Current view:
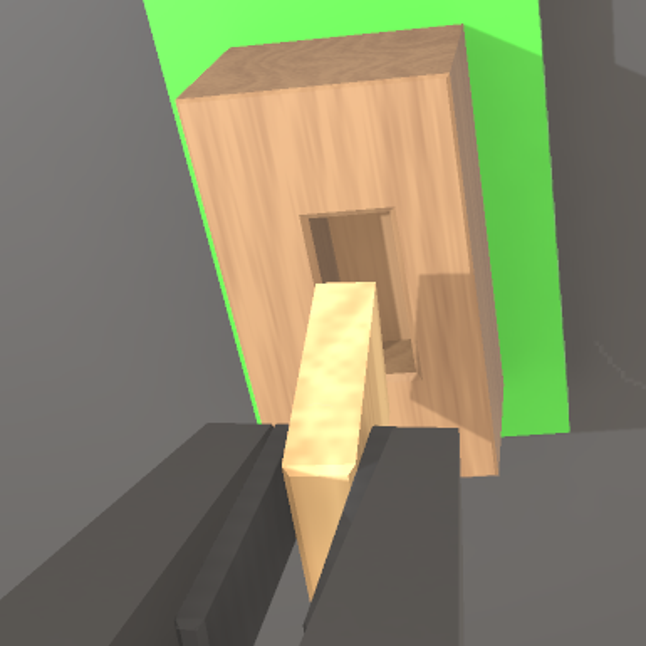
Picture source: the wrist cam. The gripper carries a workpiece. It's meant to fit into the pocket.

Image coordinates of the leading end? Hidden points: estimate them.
[355, 347]
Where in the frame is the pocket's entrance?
[363, 301]
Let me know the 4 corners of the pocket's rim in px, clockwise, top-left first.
[307, 221], [388, 214], [415, 375], [341, 380]
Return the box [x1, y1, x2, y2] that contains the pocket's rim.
[307, 214, 415, 380]
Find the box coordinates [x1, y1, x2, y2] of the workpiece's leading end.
[323, 283, 383, 405]
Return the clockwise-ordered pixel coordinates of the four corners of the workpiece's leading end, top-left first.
[323, 285], [370, 283], [383, 404], [341, 405]
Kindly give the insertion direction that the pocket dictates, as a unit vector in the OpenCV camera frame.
[0.04, -0.56, 0.83]
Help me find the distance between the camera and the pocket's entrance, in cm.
11.0 cm
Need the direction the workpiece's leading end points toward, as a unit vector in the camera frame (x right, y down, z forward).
[-0.02, -0.67, 0.74]
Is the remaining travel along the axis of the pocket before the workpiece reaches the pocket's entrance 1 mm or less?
no
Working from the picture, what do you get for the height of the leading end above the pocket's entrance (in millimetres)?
9
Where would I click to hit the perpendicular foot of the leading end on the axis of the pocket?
[351, 340]
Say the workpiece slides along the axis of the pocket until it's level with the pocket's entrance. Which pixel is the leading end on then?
[367, 307]
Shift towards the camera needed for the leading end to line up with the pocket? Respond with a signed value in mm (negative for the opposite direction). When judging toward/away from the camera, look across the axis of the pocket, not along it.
1
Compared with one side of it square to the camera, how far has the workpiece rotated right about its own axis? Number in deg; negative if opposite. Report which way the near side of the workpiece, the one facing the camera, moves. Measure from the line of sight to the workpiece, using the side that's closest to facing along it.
-11.7
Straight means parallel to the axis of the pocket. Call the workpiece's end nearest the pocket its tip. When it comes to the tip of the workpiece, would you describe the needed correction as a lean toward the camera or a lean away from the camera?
Away
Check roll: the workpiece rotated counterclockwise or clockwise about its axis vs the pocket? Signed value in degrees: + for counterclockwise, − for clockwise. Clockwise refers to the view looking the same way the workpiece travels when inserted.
-4.9
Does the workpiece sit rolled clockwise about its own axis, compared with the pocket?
yes
